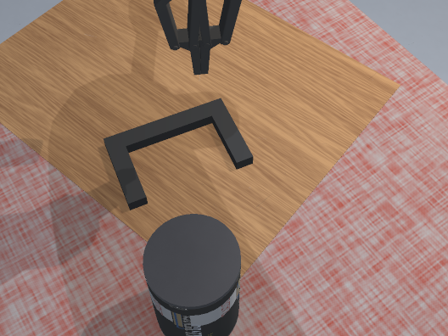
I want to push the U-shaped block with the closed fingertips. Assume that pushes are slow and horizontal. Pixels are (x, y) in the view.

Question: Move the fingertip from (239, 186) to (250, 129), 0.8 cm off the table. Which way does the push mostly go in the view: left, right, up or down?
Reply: up

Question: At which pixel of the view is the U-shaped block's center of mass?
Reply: (173, 142)

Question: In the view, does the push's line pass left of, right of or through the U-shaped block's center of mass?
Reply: Right of it

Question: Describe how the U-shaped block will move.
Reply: It slides, and turns counterclockwise by about 25° (seen from above).
